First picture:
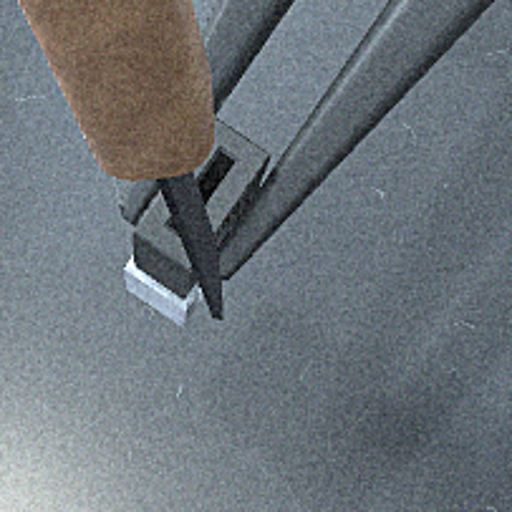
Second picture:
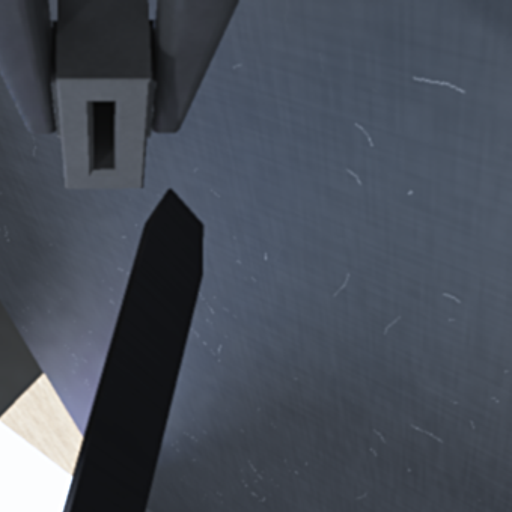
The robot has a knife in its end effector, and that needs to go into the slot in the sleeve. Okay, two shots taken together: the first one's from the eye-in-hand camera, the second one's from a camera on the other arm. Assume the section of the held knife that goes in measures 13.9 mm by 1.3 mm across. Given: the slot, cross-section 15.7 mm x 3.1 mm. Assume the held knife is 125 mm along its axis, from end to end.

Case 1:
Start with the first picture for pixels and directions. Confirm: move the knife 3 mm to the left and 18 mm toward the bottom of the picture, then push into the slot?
No. That move goes the wrong way. Tilt the knife's rear end 10° to the right and 12° toward the bottom of the picture, pivoting on its tip. Twist it 39° clockwise, as seen from its rear end. Shift the knife 3 mm to the left and 18 mm toward the top of the picture. Then slide it straight in.
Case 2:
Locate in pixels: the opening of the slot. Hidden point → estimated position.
(202, 192)
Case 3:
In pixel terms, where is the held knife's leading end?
(220, 293)
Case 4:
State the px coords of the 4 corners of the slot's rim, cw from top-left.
(220, 150), (236, 160), (183, 235), (168, 225)
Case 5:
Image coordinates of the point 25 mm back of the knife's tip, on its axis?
(199, 239)
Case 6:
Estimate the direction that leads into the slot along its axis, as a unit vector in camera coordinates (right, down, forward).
[0.01, 0.10, 1.00]
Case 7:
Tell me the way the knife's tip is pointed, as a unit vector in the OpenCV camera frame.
[0.18, 0.30, 0.94]
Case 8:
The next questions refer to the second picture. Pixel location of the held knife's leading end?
(186, 207)
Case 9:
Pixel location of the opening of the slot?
(104, 141)
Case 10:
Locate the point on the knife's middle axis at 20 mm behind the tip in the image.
(156, 319)
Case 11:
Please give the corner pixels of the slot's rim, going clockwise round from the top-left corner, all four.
(91, 104), (115, 104), (114, 173), (93, 173)
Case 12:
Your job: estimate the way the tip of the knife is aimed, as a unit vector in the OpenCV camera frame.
[0.25, -0.87, 0.42]
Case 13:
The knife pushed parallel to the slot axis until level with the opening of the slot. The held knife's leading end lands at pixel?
(185, 191)
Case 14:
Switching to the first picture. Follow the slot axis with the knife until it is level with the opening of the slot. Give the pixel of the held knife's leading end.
(219, 295)
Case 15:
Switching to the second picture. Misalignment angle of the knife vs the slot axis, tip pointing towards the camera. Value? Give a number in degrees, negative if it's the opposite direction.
-5
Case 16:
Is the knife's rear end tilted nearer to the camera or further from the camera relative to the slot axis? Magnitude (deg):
5° nearer
